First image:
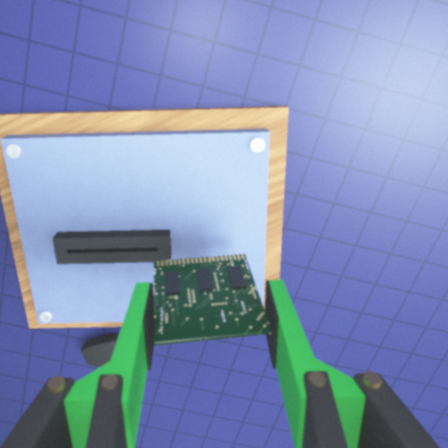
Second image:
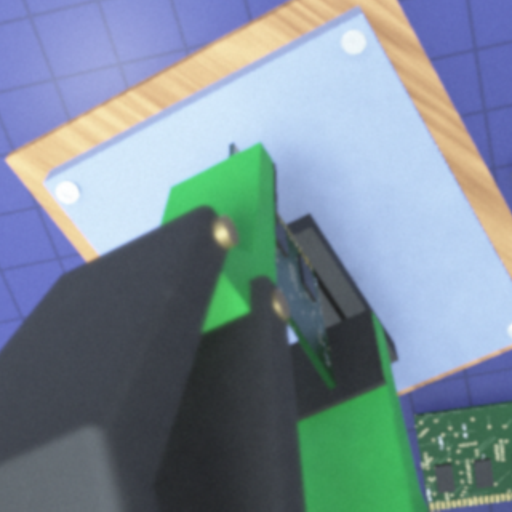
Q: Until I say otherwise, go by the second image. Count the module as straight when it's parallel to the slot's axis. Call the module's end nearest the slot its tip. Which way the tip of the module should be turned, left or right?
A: It should be turned to the right.

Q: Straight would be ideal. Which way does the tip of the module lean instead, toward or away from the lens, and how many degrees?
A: Away from the lens, 8.1°

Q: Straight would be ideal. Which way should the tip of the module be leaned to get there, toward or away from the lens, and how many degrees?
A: Toward the lens, 8.1°

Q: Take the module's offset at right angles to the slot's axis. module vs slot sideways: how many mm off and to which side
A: 15.6 mm, left

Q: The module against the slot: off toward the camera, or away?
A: toward the camera

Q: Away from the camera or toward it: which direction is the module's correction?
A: Away from the camera.
